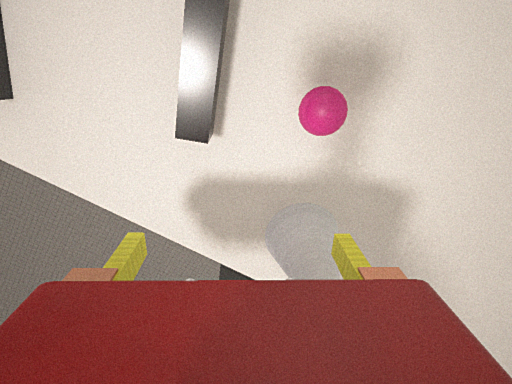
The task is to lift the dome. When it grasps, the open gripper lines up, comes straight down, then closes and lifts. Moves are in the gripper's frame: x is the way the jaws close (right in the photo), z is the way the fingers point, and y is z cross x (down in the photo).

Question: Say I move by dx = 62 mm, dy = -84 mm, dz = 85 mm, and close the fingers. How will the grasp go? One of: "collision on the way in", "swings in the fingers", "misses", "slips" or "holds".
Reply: misses

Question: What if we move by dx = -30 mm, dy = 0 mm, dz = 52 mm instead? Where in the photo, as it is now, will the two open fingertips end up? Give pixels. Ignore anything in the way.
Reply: (125, 201) and (269, 202)

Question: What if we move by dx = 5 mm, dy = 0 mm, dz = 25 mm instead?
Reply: (167, 220) and (329, 221)

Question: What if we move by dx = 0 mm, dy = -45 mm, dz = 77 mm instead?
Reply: (172, 130) and (310, 133)

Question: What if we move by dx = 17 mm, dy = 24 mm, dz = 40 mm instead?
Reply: (193, 240) and (335, 240)
